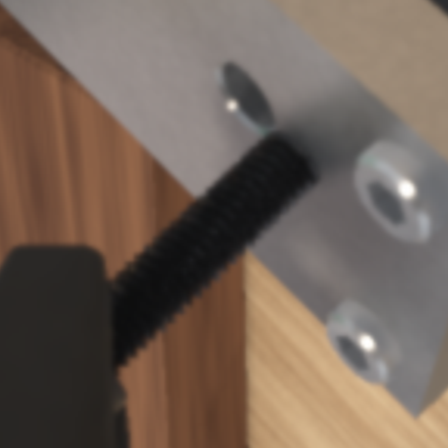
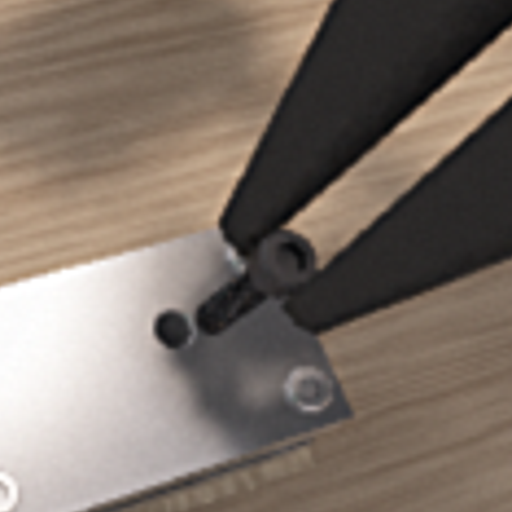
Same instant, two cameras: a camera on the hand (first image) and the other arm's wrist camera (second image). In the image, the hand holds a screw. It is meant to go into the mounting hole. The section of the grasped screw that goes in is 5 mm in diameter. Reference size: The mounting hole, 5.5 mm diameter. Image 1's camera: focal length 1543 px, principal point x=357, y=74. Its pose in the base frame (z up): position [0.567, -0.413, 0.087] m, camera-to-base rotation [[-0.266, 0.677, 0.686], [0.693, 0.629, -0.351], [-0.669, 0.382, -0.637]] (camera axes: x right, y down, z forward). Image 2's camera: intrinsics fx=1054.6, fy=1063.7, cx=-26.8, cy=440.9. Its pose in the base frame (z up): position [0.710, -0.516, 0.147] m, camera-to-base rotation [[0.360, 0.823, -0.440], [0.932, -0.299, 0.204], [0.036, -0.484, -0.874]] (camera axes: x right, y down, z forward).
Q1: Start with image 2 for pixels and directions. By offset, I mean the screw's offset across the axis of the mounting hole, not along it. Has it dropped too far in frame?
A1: No

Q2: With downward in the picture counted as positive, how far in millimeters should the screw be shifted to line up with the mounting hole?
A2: +2 mm

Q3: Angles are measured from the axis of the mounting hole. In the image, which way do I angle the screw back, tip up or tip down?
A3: Tip down

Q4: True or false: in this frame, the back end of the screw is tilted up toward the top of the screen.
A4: False

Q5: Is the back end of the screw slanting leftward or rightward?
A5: It slants rightward.

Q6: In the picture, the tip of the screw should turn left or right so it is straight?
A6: right

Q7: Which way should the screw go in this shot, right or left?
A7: It should go left.
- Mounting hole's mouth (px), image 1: x=244, y=98
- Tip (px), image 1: x=294, y=156
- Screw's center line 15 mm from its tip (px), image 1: x=131, y=310
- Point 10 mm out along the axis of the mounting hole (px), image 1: x=129, y=181
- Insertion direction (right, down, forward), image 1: [0.71, -0.53, 0.45]
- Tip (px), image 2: x=209, y=319
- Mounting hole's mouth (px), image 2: x=173, y=328
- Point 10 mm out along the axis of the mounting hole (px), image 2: x=196, y=300
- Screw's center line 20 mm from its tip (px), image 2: x=279, y=266
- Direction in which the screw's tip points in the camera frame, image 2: [-0.22, 0.22, 0.95]
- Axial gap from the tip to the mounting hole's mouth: 0.0 cm
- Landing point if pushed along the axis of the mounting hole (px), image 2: x=208, y=320
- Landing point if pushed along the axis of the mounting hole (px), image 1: x=299, y=153
